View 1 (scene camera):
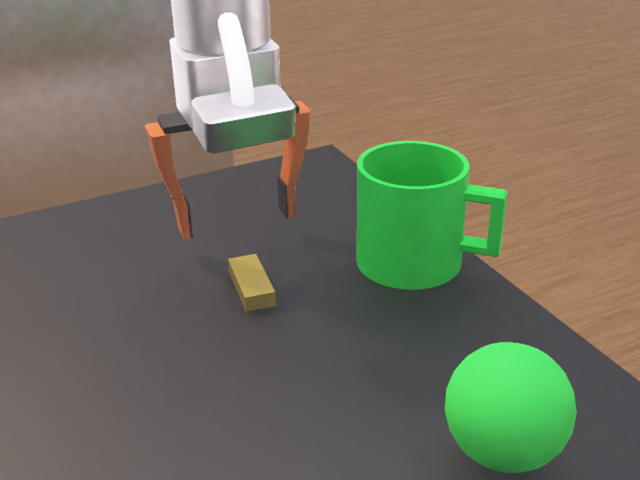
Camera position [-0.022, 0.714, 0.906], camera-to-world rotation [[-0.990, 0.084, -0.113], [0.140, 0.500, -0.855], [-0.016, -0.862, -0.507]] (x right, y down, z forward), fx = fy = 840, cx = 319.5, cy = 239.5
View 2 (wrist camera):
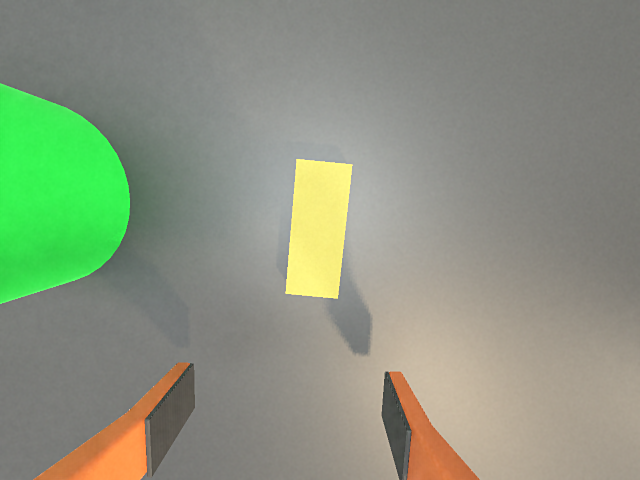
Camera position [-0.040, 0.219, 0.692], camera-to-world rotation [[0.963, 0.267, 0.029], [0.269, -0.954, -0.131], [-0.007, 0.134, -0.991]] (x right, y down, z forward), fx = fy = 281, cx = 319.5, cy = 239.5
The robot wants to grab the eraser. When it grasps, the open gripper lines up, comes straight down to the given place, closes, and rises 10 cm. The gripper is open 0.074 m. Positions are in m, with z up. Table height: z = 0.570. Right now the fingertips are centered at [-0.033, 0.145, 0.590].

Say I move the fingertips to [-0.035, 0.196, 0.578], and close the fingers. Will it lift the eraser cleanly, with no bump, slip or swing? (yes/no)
yes
